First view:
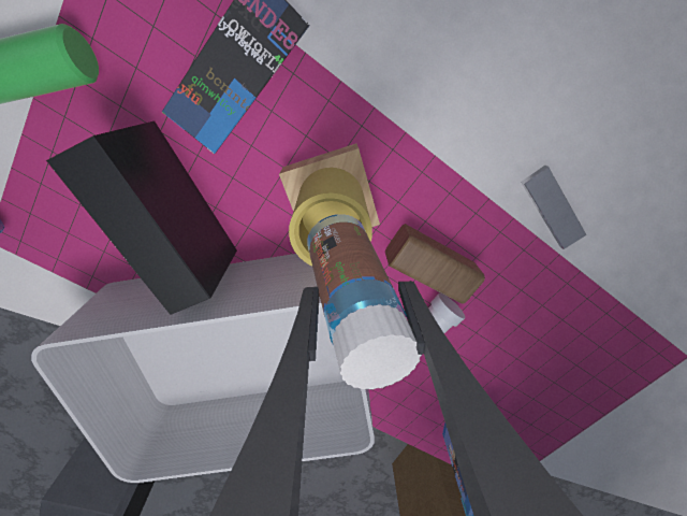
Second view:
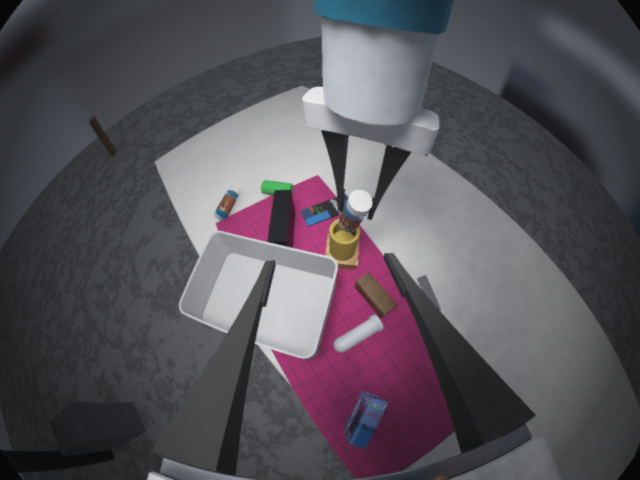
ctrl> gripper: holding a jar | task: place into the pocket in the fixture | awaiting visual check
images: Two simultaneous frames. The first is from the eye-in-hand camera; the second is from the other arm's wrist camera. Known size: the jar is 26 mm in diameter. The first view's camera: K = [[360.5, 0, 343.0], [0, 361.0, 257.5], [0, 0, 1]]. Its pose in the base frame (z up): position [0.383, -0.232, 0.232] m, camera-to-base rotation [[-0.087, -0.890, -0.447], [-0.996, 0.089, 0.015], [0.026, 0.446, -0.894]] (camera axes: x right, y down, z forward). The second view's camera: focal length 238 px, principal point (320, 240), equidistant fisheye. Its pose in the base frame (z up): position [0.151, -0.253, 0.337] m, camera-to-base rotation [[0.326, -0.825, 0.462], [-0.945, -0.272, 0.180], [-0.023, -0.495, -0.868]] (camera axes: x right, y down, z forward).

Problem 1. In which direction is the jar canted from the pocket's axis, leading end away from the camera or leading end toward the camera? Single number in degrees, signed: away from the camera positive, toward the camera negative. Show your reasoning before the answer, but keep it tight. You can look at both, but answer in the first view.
Leading end at (336, 237)
50 mm back along its center line: (365, 319)
If it were straight, that would be at (337, 300)
The difference has a component of 22.3 px away from the camera
At about 2.55 px/mm, that's 22.3 / 2.55 = 8.7 mm
Its tail end leans asin(8.7 / 50) = 10° that way, so its leading end points toward the camera
Final answer: -10
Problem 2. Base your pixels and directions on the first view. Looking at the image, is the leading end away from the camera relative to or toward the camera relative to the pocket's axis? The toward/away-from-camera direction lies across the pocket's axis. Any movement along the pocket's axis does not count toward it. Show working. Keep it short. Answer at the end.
The first view: leading end at (336, 237), pocket at (330, 233)
The second view: leading end at (348, 223), pocket at (344, 230)
Let g be the gap along the axis, d the offset away from the first view's camera, and s the offset to the right in the first view
s ≈ 2.4 mm
In the first view it looks 1.8 mm out along the axis: 0.39 g + 0.92 d - 0.02 s = 1.8
In the second view it looks 9.7 mm out along the axis: 0.53 g - 0.82 d - 0.22 s = 9.7
Solving: g = 13.5 mm, d = -3.7 mm
Final answer: Toward
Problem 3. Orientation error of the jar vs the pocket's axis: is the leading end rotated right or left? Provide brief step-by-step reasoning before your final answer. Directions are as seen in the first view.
Leading end at (336, 237)
50 mm back along its center line: (365, 319)
If it were straight, that would be at (337, 300)
The difference has a component of 28.8 px right
At about 3.06 px/mm, that's 28.8 / 3.06 = 9.4 mm
Its tail end leans asin(9.4 / 50) = 11° that way, so its leading end points left
Final answer: Left
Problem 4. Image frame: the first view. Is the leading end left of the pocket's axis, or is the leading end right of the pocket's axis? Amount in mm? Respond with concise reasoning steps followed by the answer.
Leading end at (336, 237), pocket at (330, 233)
Gap along the axis ≈ 13.6 mm
Pushed straight in, it lands at (335, 226)
Its miss has a component of 5.0 px right
Scale that way ≈ 2.09 px/mm
Offset = 5.0 / 2.09 = 2.4 mm
Final answer: Right, 2.4 mm
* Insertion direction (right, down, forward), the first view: [-0.03, -0.45, 0.89]
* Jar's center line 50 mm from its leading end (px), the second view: (356, 207)
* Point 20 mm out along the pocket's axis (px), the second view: (345, 222)
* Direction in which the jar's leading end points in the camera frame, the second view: [-0.08, 0.27, 0.96]
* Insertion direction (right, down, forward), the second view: [0.02, 0.50, 0.87]
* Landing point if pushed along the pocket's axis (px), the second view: (347, 229)
